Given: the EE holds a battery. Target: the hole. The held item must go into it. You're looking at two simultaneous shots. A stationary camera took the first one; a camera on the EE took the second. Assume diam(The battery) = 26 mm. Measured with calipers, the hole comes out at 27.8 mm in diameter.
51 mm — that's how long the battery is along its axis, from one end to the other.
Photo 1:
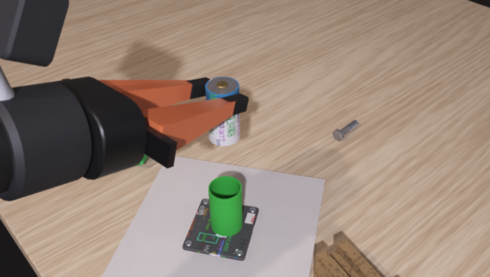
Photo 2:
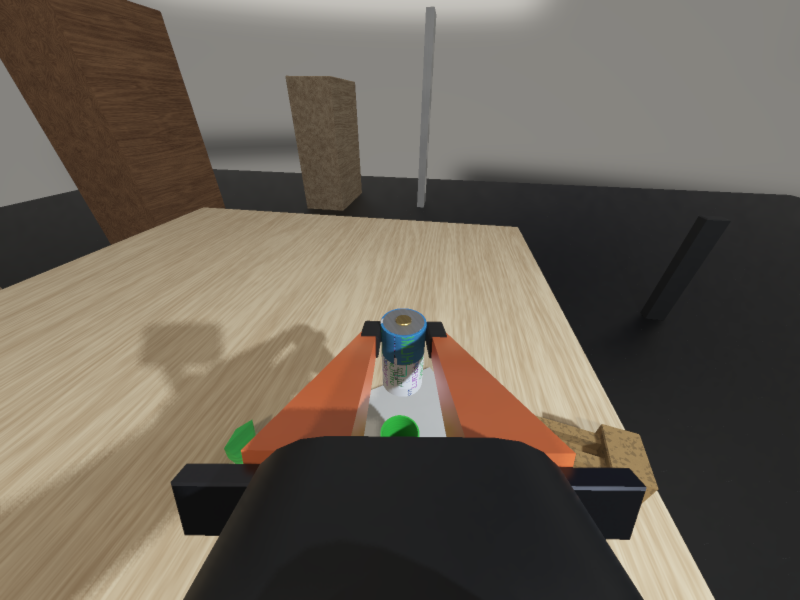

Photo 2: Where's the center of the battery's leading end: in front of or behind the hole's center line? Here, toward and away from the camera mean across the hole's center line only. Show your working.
Photo 2: leading end at x=402, y=380, hole at x=400, y=432
Photo 1: leading end at x=224, y=136, hole at x=225, y=187
Let g be the gap along the axis, d the offset away from photo 2's camera, and s the offset to the right in photo 2
s ≈ 0.8 mm
In photo 2 it looks 31.3 mm out along the axis: 0.51 g + 0.86 d = 31.3
In photo 1 it looks 1.6 mm across the axis (right is positive): 0.71 d + 0.71 s = 1.6
Solving: g = 58.9 mm, d = 1.5 mm
Answer: behind
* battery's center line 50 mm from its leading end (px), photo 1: x=222, y=85
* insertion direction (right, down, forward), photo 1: [0.01, 0.78, 0.63]
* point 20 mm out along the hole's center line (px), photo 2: x=400, y=417
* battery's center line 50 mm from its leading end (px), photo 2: x=403, y=321
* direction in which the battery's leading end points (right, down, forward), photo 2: [-0.01, 0.83, 0.56]
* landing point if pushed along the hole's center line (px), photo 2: x=401, y=430
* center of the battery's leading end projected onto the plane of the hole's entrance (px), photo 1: x=226, y=187
